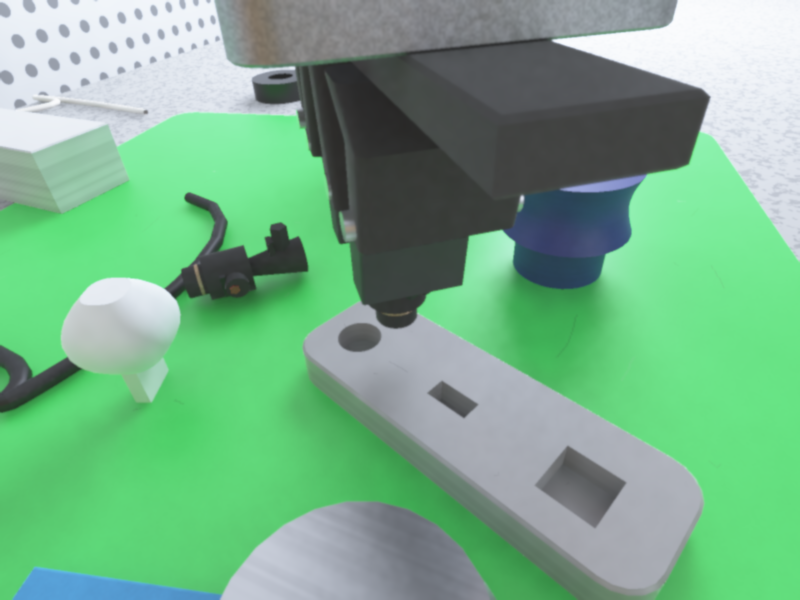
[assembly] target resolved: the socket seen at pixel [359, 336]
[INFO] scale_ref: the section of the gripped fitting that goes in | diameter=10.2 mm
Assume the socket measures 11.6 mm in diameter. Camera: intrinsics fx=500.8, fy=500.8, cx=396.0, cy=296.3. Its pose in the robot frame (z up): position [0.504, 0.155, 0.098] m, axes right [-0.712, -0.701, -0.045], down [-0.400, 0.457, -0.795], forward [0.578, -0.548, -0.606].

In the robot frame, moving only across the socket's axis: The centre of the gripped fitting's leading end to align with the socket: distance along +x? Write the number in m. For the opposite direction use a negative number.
0.0106
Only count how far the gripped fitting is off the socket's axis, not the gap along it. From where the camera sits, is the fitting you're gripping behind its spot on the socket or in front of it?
In front
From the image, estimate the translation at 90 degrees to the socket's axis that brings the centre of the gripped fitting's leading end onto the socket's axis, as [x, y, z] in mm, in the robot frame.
[10.6, 3.9, 0.0]
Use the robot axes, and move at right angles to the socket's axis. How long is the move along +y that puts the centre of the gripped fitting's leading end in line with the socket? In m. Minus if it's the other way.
0.0039
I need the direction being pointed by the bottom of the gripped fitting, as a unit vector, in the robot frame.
[-0.01, 0.02, -1.00]
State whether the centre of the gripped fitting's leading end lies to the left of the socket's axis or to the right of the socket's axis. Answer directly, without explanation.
right
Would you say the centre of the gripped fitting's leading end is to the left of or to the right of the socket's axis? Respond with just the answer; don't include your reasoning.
right
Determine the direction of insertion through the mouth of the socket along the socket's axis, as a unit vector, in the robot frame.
[0.00, 0.00, -1.00]
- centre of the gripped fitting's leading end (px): (396, 316)
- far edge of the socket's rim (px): (359, 322)
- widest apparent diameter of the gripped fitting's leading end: 39 px
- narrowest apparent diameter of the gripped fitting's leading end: 25 px
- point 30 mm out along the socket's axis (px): (347, 239)
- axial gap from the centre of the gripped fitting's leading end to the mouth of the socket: 0.0106 m
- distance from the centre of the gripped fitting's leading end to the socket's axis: 0.0113 m
